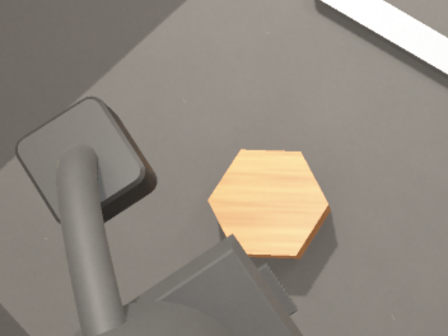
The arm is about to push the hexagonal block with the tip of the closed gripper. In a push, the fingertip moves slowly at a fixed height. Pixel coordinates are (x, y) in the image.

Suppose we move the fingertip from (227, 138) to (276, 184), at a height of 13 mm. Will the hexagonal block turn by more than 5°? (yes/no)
yes
